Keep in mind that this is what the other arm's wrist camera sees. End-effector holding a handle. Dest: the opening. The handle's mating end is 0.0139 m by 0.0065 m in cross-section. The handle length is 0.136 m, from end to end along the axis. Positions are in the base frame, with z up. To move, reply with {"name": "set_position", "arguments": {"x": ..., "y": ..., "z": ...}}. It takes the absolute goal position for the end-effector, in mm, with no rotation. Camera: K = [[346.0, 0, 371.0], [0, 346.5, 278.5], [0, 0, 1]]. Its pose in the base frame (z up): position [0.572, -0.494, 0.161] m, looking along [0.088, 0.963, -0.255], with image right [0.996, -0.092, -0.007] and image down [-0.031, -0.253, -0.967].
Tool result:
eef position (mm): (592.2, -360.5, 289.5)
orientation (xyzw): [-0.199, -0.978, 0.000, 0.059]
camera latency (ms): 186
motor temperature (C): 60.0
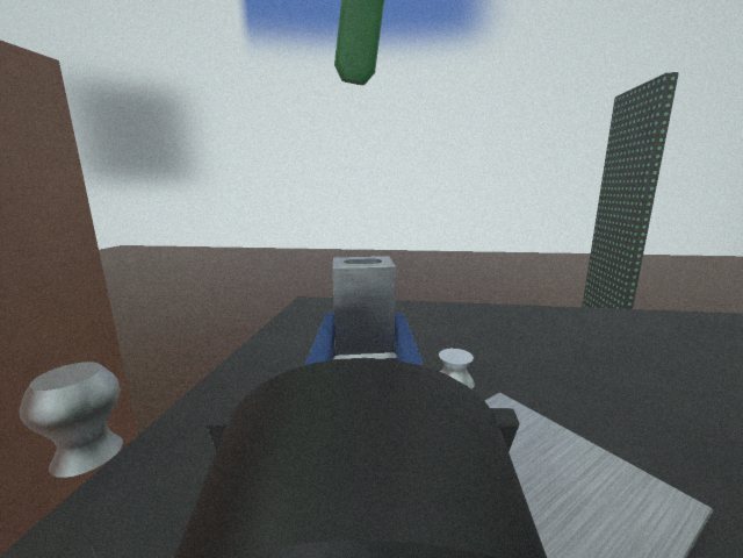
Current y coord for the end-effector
-360.5 mm
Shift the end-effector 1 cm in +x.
{"name": "set_position", "arguments": {"x": 602.2, "y": -360.5, "z": 289.5}}
